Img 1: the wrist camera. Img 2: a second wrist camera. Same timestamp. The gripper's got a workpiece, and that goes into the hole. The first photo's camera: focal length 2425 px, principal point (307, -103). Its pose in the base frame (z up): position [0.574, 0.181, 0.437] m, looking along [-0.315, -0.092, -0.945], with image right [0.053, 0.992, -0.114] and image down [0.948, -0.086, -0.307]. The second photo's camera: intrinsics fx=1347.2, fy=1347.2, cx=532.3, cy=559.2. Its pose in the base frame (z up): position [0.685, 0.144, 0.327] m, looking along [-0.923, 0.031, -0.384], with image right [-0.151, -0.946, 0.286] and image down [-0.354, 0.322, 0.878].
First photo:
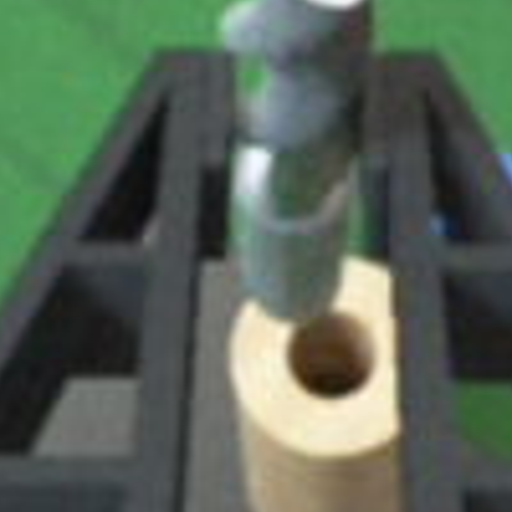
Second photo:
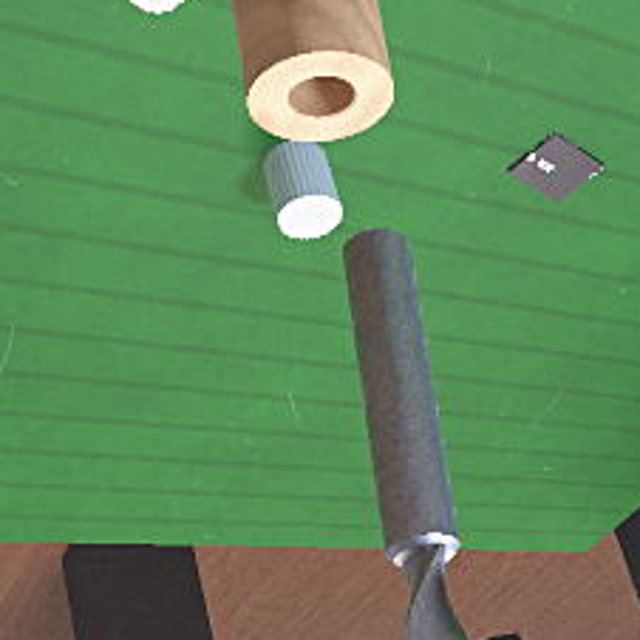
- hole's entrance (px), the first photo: (332, 354)
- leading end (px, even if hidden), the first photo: (294, 278)
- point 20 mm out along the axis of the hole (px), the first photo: (333, 297)
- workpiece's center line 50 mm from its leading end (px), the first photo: (295, 158)
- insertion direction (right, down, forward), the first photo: [0.00, 0.43, 0.90]
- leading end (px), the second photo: (375, 244)
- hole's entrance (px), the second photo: (321, 98)
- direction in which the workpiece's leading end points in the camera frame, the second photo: [-0.17, -0.91, 0.37]
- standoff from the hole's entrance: 23 mm
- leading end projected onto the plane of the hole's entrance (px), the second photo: (348, 97)
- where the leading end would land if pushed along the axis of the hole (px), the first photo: (296, 344)
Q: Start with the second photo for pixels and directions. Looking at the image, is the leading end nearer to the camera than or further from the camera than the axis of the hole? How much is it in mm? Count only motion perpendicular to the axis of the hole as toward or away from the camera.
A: further, 1 mm
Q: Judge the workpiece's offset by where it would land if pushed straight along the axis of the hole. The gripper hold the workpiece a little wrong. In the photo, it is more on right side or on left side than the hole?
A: Right side
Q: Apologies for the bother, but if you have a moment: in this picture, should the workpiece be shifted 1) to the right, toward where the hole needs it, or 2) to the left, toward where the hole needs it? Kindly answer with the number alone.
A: 2
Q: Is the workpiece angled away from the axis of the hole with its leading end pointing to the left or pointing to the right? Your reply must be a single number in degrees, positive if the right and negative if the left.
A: 1
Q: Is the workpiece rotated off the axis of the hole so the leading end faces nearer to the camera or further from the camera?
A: further
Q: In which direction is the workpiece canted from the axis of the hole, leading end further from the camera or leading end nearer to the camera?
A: further
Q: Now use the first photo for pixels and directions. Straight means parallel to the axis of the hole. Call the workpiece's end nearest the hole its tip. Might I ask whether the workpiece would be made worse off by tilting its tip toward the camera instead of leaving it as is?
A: No
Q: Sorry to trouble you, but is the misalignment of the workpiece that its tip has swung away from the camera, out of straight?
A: Yes
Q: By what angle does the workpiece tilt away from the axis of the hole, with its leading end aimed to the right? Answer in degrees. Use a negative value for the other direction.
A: -1
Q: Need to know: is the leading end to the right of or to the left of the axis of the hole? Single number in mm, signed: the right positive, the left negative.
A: -4
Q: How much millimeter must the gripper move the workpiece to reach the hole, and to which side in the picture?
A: 4 mm to the right
